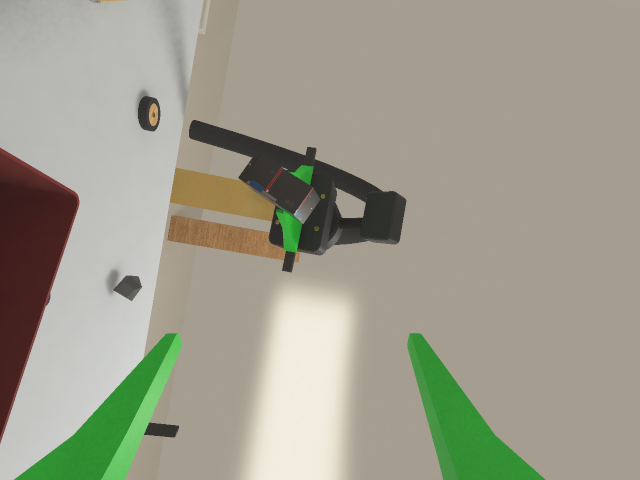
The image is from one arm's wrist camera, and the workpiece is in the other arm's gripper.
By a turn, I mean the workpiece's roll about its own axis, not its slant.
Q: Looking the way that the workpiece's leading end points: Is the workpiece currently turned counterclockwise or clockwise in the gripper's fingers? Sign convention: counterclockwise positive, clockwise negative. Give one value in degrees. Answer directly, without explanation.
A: 24
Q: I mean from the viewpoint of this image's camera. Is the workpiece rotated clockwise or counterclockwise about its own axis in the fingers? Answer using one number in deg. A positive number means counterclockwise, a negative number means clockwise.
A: -24
